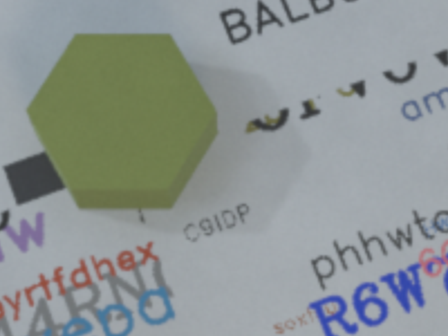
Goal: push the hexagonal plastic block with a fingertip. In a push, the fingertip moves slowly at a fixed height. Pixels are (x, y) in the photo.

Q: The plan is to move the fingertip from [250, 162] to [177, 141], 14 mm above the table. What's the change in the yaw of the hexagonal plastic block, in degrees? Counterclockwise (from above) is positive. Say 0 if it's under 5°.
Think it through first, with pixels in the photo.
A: In the photo, it goes mostly left.
The center of mass is at [123, 122].
The push's line passes through the center of mass.
Pushing left, through the center of mass, slides it with almost no turn.
Answer: 0
